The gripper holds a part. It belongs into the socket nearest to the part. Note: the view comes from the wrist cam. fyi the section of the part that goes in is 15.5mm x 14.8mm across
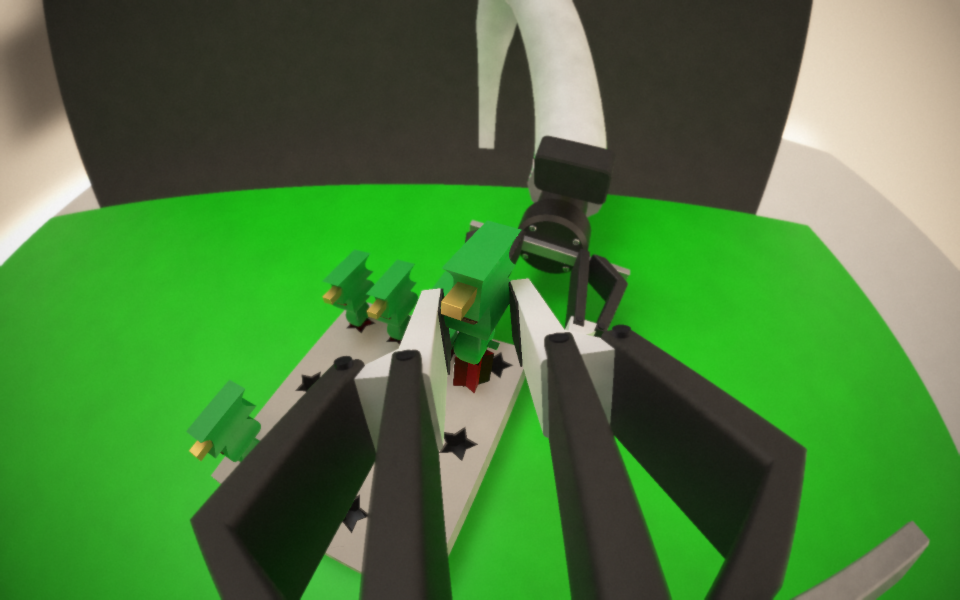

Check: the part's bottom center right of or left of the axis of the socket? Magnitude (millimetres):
7.4 mm right
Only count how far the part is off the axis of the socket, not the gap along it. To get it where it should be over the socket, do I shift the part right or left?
left
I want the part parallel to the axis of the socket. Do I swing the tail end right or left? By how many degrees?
5.2° left
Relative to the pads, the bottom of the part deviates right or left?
left
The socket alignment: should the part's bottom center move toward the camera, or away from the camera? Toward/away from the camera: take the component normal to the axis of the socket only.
away
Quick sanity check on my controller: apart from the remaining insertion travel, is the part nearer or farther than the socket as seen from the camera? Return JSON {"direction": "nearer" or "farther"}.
{"direction": "nearer"}
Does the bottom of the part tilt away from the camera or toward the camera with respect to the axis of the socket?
toward
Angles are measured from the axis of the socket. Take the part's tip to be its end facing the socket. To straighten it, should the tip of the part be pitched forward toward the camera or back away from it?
The tip should be pitched back away from the camera.
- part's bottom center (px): [469, 379]
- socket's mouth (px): [457, 443]
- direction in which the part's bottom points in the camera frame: [-0.10, 0.78, 0.62]
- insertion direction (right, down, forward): [-0.01, 0.74, 0.67]
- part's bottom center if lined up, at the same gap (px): [451, 371]
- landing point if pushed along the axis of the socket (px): [471, 450]
